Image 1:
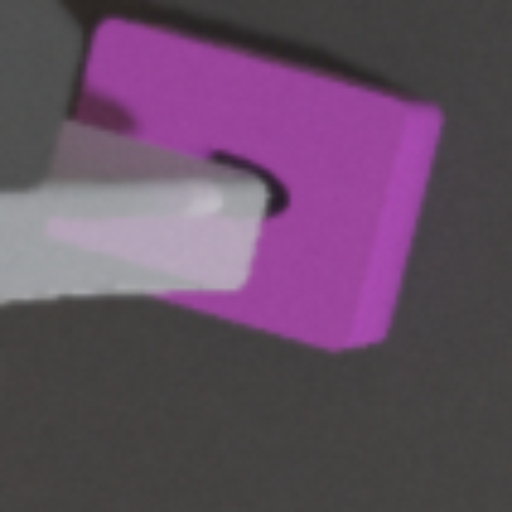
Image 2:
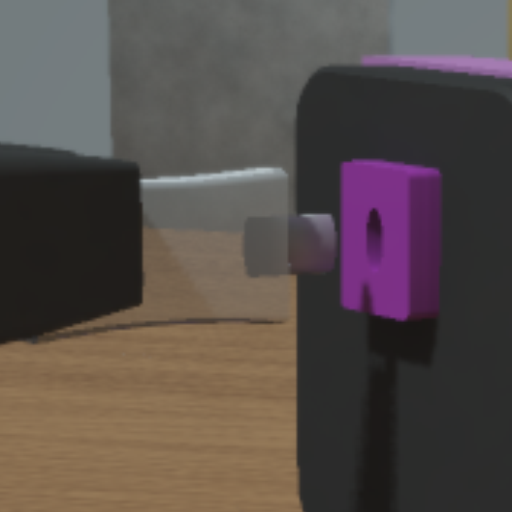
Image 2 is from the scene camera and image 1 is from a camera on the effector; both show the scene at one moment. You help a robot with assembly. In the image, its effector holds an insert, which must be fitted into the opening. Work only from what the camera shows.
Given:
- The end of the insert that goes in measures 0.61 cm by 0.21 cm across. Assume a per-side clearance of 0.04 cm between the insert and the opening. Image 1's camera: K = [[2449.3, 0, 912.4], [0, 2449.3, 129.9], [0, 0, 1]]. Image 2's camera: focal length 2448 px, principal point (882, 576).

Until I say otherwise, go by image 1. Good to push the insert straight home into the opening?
Yes. It's lined up and straight, so slide it straight in.
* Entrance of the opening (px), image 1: (222, 183)
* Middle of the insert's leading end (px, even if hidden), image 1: (163, 184)
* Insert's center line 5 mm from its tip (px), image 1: (103, 185)
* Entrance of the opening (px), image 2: (374, 240)
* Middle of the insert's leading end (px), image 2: (330, 242)
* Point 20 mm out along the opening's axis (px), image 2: (207, 249)
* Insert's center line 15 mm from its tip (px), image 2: (202, 249)
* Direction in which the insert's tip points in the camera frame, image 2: [0.67, -0.15, 0.73]
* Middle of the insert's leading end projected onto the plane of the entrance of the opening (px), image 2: (374, 240)
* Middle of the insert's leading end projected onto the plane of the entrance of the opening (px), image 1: (222, 183)
